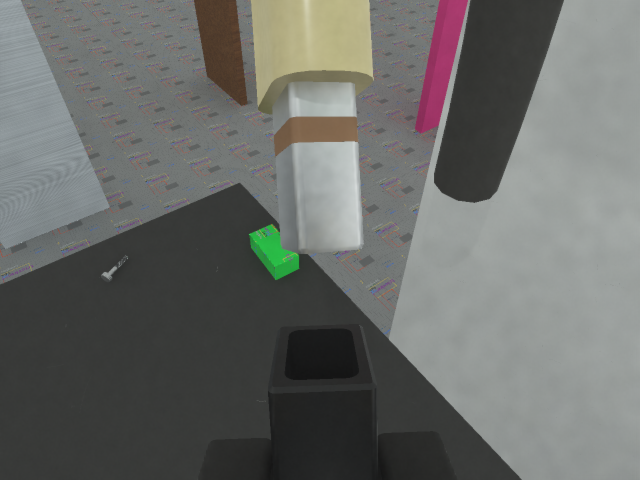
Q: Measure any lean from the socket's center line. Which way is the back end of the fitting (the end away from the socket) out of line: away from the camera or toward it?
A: Away from the camera
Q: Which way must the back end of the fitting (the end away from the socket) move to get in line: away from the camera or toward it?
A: Toward it
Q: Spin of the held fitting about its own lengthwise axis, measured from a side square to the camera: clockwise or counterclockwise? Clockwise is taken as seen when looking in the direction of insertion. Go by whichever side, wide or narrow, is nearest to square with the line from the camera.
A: Counterclockwise
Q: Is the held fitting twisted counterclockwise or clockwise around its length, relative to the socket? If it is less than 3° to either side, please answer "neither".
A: Counterclockwise
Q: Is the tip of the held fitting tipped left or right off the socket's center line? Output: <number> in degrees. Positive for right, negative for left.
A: 1
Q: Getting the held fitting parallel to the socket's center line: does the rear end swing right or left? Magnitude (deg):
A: Right, 1°
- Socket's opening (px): (321, 351)
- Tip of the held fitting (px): (319, 248)
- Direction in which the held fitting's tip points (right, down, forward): [0.06, 1.00, 0.04]
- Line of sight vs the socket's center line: 62°
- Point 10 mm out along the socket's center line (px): (317, 259)
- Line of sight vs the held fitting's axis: 86°
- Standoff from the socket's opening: 11.1 mm
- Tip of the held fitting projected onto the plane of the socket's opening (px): (323, 350)
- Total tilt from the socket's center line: 11°
